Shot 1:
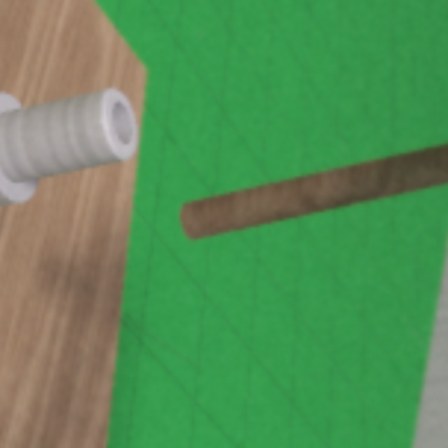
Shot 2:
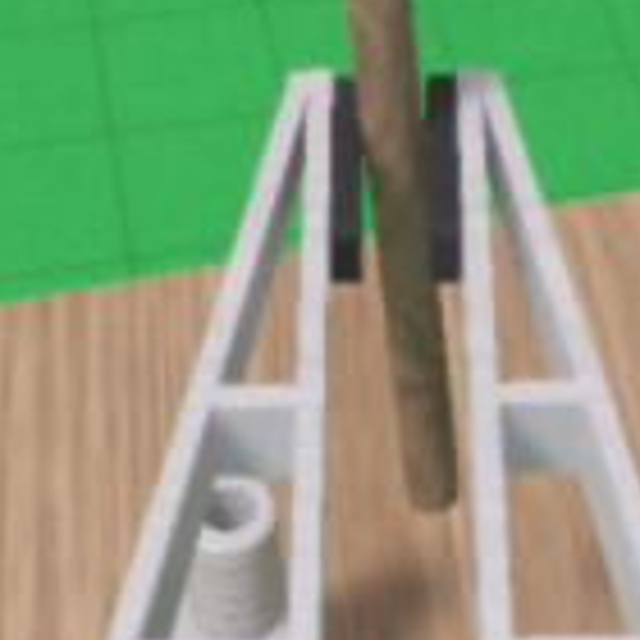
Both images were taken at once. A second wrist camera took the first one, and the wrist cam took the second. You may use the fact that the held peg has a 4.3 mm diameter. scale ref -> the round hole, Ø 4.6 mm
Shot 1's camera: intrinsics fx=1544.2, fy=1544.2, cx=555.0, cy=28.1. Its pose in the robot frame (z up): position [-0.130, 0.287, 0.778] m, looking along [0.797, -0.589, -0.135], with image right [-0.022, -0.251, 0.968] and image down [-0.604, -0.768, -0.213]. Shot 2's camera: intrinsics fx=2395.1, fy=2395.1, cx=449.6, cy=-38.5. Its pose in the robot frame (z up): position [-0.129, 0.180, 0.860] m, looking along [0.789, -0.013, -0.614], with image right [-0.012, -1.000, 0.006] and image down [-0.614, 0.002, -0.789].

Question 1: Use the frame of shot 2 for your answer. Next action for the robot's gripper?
Tilt the held peg's back end 4 degrees to the right and 3 degrees further from the camera, pivoting on its tip. Shift the held peg 16.1 mm to the left. Then slide it straight in.
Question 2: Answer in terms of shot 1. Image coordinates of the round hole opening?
[122, 123]
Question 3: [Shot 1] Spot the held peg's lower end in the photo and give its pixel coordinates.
[189, 221]
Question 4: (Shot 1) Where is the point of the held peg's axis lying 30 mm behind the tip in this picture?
[441, 164]
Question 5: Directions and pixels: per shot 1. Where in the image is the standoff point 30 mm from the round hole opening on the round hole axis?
[396, 63]
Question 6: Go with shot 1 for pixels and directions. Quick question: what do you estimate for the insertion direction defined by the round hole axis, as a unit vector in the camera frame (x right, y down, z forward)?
[-0.97, 0.21, 0.13]
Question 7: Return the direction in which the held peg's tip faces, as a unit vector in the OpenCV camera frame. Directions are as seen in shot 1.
[-0.95, 0.23, 0.22]
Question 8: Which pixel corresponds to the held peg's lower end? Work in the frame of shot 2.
[432, 491]
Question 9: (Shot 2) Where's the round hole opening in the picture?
[228, 508]
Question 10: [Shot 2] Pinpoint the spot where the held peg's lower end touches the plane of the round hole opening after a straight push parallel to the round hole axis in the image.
[432, 496]
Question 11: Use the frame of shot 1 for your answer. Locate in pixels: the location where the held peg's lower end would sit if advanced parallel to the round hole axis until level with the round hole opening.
[184, 222]
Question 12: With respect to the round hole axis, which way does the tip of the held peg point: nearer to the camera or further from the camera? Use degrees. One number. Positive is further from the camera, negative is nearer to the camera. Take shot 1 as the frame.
5
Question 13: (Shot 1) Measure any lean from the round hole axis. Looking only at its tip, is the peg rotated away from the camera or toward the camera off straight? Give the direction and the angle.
Away from the camera, 5°
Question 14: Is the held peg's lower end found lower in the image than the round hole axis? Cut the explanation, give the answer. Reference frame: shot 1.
yes
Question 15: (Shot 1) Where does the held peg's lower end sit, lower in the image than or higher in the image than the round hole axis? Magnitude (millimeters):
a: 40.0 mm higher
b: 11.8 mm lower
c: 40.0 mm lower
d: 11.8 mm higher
b
